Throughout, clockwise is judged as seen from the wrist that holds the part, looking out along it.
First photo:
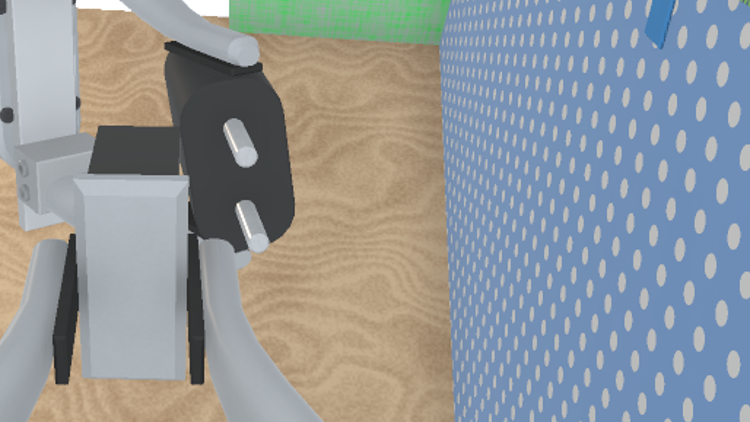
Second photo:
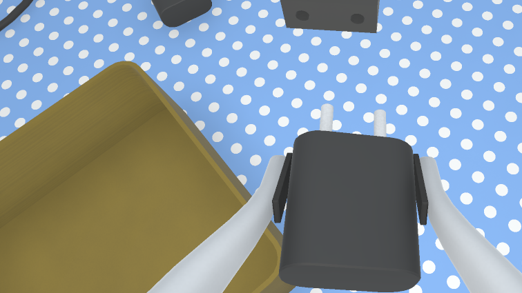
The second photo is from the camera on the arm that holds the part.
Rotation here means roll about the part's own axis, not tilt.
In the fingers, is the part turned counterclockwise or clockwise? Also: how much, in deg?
9 degrees clockwise

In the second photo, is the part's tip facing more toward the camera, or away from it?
away

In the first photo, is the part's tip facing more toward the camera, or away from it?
toward

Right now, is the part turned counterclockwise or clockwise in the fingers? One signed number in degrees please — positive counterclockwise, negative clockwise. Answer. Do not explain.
-9
